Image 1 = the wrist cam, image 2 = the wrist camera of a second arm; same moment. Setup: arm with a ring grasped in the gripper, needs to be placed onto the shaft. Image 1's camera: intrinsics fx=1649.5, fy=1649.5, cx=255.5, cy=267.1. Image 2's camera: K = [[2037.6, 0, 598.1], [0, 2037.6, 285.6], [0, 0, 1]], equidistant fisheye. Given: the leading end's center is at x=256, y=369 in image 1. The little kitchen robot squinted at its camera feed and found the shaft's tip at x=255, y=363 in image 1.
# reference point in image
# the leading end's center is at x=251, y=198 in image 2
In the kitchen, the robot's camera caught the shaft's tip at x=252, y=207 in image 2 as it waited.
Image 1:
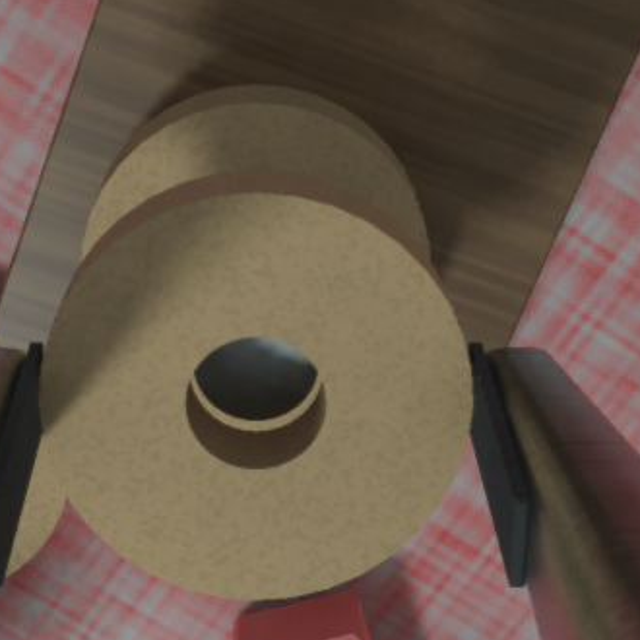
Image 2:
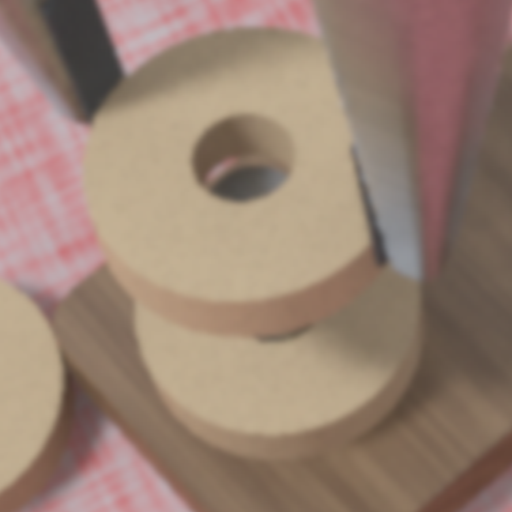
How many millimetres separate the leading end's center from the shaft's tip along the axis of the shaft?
2.5 mm

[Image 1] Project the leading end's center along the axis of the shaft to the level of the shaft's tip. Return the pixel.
x=256, y=361

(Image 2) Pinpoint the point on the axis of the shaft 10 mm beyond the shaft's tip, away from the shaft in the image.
x=243, y=175

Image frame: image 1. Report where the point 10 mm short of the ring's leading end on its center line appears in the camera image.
x=255, y=399

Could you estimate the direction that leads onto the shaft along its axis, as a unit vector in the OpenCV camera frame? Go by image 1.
[0.00, -0.33, 0.95]

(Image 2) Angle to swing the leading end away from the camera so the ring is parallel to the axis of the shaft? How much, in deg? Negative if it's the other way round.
2

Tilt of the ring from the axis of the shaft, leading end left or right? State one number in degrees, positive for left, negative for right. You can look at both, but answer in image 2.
2

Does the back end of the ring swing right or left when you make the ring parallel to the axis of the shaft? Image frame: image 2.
Left

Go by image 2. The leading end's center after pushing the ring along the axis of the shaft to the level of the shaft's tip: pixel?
x=253, y=206

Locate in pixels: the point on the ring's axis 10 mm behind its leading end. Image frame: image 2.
x=244, y=163
